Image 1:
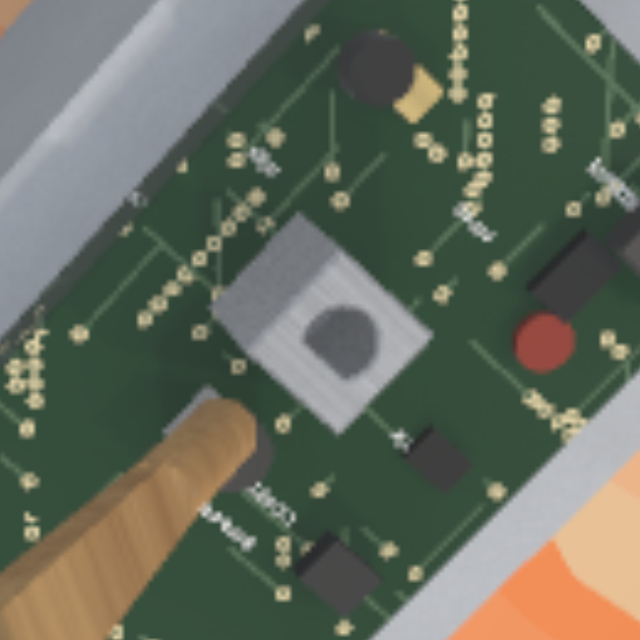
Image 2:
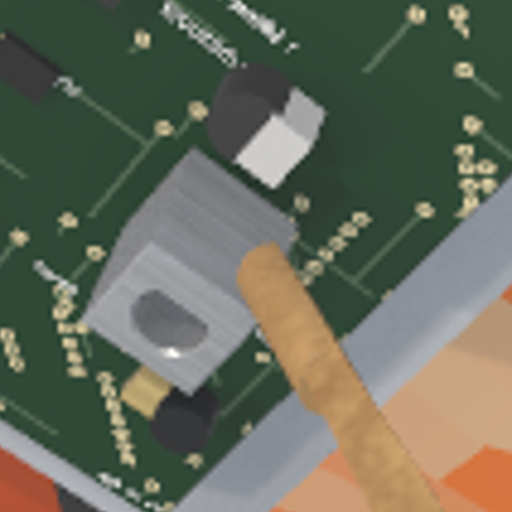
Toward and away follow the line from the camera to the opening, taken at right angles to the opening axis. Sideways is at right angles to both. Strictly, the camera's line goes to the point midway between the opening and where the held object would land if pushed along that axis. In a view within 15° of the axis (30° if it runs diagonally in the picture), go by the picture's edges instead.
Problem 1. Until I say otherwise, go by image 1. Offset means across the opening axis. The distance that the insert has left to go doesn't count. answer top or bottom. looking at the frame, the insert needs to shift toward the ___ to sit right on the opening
top

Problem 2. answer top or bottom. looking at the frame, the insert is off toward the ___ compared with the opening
bottom

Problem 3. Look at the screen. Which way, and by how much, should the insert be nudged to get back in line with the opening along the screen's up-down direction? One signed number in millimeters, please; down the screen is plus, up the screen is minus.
-7.2 mm

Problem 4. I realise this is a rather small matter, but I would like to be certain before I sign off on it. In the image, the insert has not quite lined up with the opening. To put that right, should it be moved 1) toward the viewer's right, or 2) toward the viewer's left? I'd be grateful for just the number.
1

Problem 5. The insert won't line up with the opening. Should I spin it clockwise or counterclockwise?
Spin it 26° counterclockwise.

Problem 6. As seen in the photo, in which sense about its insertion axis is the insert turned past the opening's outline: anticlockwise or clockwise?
clockwise

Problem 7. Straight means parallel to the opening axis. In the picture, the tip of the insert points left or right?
right

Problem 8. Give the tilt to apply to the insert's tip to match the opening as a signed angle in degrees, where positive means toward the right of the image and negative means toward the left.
-29°

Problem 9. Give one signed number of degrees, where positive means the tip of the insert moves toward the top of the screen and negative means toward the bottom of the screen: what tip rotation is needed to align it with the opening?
-2
